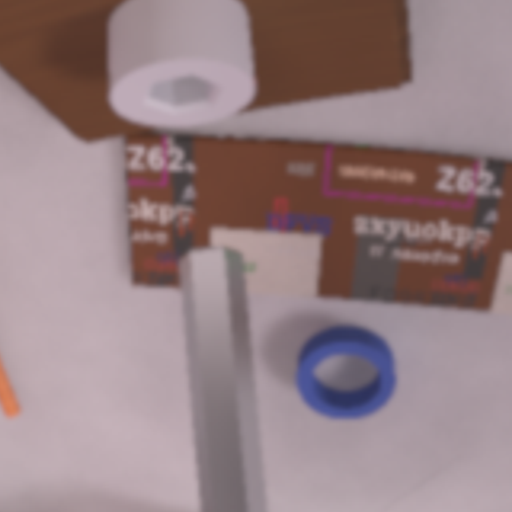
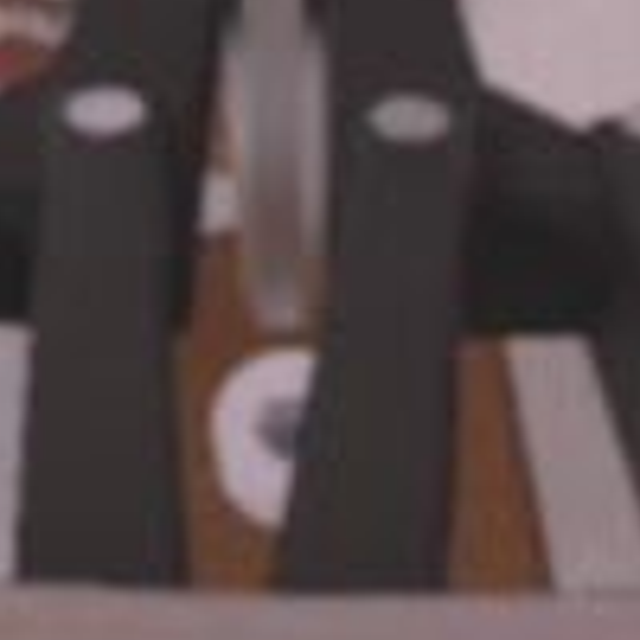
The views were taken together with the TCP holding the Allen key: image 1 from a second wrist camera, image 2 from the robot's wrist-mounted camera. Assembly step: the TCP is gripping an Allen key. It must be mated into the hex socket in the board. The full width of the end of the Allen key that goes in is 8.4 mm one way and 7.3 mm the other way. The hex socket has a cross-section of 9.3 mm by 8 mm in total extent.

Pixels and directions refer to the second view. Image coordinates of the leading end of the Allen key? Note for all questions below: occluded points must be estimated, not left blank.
(282, 296)
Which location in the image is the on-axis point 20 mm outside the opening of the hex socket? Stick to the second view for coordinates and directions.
(294, 353)
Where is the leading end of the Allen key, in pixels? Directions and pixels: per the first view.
(210, 254)
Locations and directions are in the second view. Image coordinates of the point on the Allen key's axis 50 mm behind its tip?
(274, 21)
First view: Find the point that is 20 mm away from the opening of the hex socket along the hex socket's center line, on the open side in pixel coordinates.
(192, 239)
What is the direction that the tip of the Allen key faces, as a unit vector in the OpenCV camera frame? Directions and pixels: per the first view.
[-0.10, -0.99, 0.08]
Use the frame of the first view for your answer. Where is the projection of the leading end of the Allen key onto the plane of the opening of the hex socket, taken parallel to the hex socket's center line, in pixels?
(200, 115)
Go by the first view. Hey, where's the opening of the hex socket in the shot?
(182, 95)
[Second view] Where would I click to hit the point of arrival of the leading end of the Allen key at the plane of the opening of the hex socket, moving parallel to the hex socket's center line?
(285, 372)
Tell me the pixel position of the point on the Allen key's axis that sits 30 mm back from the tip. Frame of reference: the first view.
(231, 486)
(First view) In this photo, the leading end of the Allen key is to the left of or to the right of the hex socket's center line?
right
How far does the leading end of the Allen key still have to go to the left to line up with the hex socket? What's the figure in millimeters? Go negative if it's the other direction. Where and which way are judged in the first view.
+2.1
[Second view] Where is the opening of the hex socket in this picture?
(295, 423)
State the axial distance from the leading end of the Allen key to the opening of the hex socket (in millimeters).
20.2 mm
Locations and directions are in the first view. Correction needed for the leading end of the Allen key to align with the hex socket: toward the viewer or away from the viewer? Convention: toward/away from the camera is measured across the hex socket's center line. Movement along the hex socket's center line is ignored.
toward
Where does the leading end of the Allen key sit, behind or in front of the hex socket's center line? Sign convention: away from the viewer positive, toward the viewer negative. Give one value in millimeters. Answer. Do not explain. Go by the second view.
+6.6
